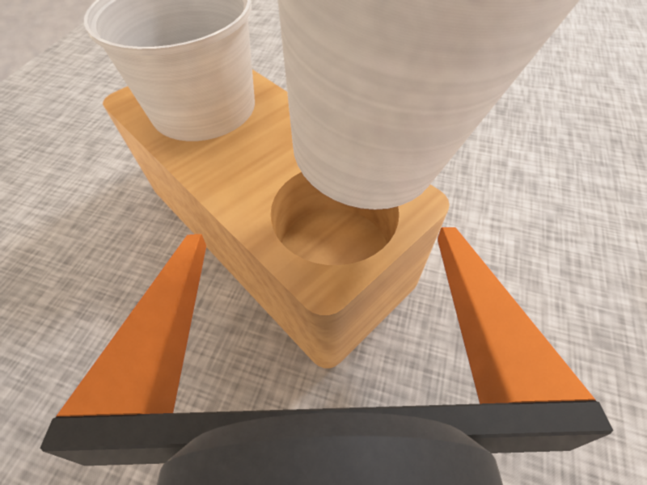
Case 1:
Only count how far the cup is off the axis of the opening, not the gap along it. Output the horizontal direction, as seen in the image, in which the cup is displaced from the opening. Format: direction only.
right
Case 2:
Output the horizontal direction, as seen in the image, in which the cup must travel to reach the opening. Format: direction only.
left
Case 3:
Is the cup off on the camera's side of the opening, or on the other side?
the camera's side
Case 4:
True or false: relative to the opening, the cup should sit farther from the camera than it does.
True
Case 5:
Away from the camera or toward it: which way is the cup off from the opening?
toward
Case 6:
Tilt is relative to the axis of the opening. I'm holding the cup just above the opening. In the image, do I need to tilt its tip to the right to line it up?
Yes
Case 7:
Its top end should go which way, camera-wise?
Away from the camera.
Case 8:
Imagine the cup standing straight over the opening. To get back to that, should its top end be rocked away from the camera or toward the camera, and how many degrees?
Away from the camera, 5 degrees.
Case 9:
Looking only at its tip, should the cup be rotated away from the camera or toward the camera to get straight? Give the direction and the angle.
Toward the camera, 5°
